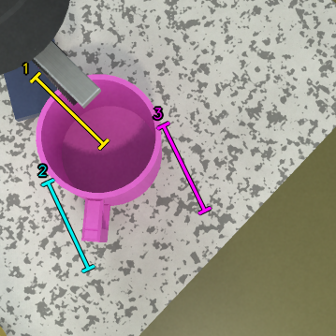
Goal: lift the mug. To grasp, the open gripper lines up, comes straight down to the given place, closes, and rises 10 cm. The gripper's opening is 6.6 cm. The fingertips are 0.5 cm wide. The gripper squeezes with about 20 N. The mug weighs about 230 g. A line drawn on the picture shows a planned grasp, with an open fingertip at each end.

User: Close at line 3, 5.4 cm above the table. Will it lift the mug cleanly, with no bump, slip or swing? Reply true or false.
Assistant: false
